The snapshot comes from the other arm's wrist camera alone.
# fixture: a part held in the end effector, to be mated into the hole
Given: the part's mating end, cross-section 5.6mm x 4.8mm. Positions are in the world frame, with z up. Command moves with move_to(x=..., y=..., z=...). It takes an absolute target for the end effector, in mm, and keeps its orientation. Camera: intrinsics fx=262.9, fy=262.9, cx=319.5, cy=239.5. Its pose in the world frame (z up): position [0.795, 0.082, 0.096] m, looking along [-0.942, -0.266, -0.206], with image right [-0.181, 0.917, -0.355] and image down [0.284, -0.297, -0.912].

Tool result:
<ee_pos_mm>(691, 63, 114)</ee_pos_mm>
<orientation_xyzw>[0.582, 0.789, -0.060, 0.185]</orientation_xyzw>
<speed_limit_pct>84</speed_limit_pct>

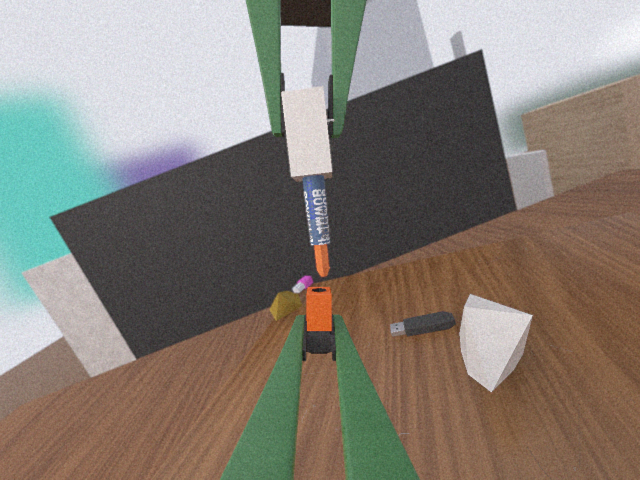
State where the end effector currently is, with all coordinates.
(691, 63, 114)
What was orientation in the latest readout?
[0.582, 0.789, -0.060, 0.185]
